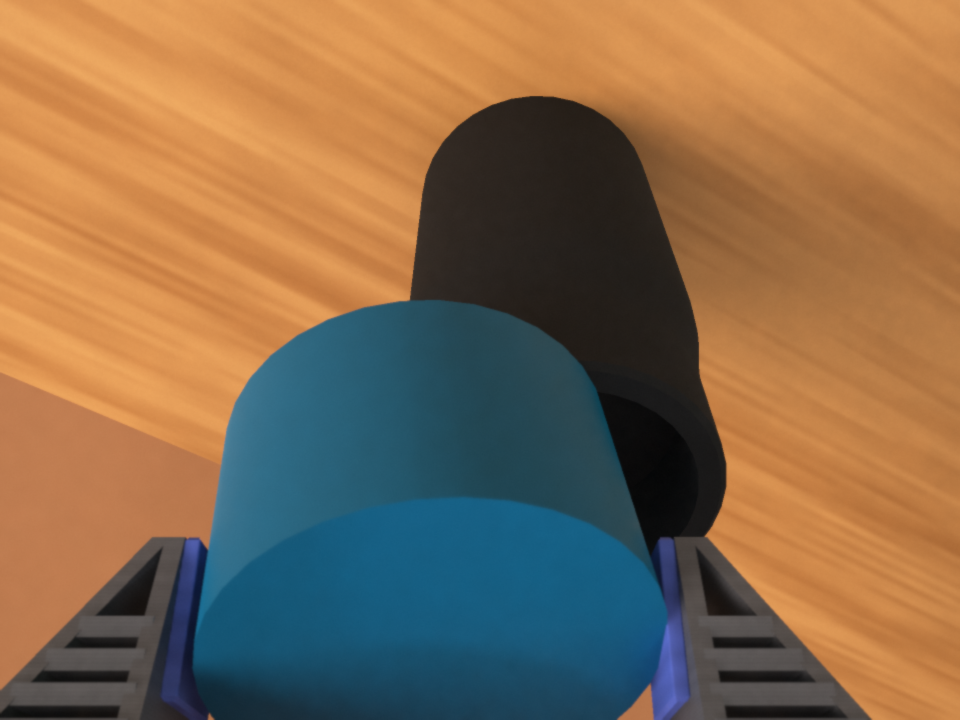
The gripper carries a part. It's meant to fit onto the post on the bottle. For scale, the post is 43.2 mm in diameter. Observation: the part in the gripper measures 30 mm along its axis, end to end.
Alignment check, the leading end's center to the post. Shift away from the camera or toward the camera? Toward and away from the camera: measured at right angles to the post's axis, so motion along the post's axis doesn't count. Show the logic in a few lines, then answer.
Leading end at (418, 455), post at (566, 496)
Gap along the axis ≈ 4.4 mm
Pushed straight on, it lands at (420, 433)
Its miss has a component of 65.7 px toward the camera
Scale that way ≈ 5.83 px/mm
Offset = 65.7 / 5.83 = 11.3 mm
Answer: Away
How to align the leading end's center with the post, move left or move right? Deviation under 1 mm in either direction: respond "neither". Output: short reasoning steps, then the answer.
Leading end at (418, 455), post at (566, 496)
Gap along the axis ≈ 4.4 mm
Pushed straight on, it lands at (420, 433)
Its miss has a component of 143.9 px left
Scale that way ≈ 7.63 px/mm
Offset = 143.9 / 7.63 = 18.9 mm
Answer: Right
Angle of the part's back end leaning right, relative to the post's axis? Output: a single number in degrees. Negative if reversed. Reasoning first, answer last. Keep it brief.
Leading end at (418, 455)
30 mm back along its center line: (436, 661)
If it were straight, that would be at (402, 652)
The difference has a component of 32.1 px right
At about 10.09 px/mm, that's 32.1 / 10.09 = 3.2 mm
Its back end leans asin(3.2 / 30) = 6° that way, so its leading end points left
Answer: 6
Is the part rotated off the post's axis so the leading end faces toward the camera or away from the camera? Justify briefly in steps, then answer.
Leading end at (418, 455)
30 mm back along its center line: (436, 661)
If it were straight, that would be at (402, 652)
The difference has a component of 11.6 px away from the camera
At about 6.61 px/mm, that's 11.6 / 6.61 = 1.8 mm
Its back end leans asin(1.8 / 30) = 3° that way, so its leading end points toward the camera
Answer: Toward
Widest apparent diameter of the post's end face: 310 px
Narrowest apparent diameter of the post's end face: 230 px
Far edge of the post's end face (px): (562, 602)
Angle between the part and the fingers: 23 degrees
